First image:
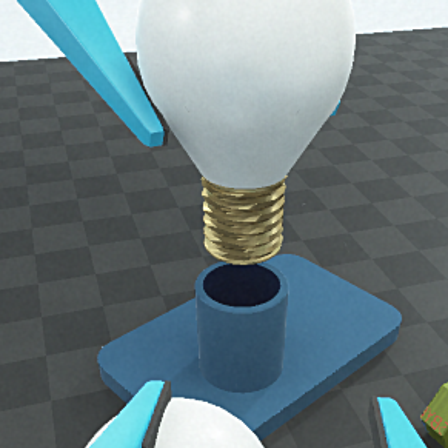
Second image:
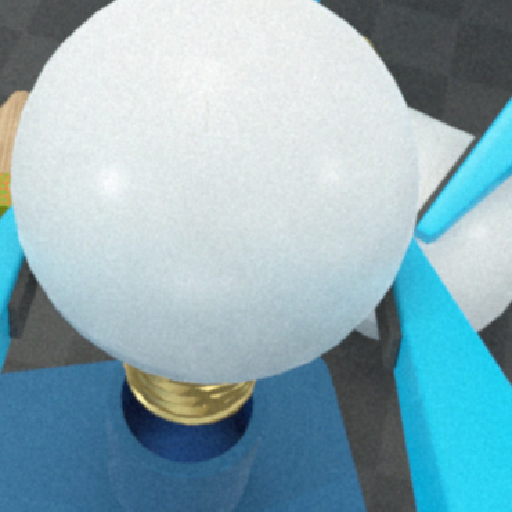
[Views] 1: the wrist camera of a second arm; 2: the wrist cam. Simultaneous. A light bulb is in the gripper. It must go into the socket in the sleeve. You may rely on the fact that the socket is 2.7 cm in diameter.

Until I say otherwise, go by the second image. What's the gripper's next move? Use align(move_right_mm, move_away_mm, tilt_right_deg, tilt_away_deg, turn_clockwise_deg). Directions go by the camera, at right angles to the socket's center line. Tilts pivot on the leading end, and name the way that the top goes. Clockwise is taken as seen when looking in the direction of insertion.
align(0.3, -0.3, 0, 0, 0)
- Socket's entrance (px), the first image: (241,283)
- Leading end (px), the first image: (243,245)
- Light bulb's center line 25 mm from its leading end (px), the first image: (243,172)
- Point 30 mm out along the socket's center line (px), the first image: (242,203)
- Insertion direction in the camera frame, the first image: [-0.01, 0.73, 0.68]
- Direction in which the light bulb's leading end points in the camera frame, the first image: [-0.01, 0.73, 0.68]
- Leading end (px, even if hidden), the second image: (190,363)
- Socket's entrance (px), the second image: (187,397)
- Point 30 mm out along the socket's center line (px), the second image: (196,328)
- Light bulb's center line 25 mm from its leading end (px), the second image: (198,298)
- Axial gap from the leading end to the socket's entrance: 15 mm
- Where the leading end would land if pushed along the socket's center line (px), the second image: (186,396)
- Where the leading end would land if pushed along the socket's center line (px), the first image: (242,284)
